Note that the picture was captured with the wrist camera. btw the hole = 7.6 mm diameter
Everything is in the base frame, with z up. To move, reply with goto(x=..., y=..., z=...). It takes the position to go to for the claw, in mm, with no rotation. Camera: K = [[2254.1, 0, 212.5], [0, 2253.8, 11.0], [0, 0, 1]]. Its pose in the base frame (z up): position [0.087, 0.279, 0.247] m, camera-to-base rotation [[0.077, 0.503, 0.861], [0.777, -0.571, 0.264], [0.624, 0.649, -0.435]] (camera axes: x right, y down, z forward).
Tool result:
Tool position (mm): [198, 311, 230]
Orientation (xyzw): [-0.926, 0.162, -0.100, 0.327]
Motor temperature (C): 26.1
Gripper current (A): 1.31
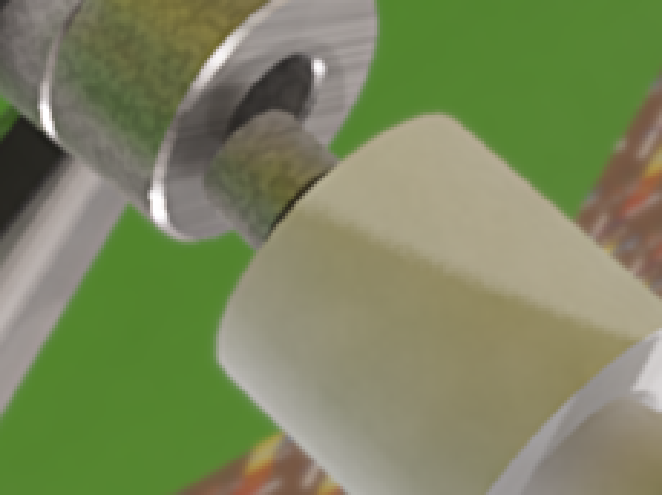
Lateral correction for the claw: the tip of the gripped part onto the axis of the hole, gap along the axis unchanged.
goto(x=199, y=314, z=230)
